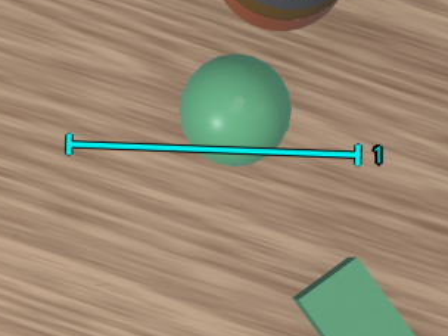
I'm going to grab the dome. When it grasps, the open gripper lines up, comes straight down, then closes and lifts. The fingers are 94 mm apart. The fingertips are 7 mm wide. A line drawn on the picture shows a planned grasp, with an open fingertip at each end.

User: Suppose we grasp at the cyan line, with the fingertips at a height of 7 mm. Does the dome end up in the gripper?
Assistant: No
